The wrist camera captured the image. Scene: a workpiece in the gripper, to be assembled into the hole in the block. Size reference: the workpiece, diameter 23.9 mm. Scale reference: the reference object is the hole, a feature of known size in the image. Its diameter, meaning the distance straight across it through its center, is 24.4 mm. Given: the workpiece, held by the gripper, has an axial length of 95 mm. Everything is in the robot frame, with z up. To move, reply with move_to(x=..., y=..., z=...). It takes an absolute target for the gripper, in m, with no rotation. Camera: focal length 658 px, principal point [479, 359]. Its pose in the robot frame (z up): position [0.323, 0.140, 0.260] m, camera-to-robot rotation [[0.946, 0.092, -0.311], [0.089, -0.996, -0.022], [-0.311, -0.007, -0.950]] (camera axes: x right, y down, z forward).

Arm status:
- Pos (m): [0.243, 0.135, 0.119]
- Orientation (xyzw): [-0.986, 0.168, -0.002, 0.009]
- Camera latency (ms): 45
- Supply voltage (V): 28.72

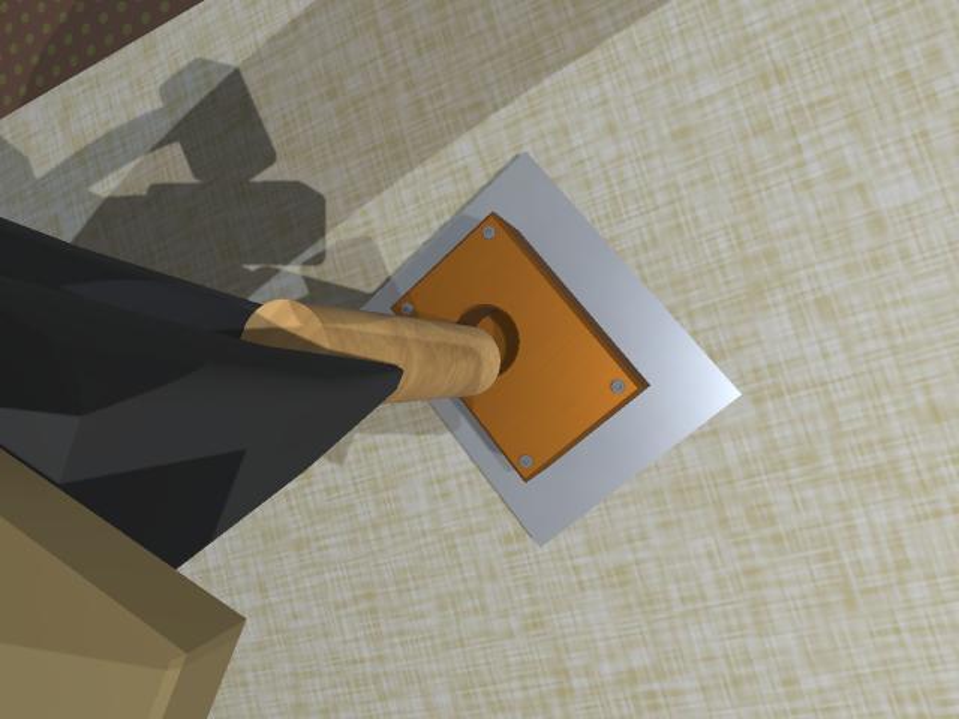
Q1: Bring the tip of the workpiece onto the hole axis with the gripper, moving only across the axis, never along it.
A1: move_to(x=0.247, y=0.142, z=0.119)
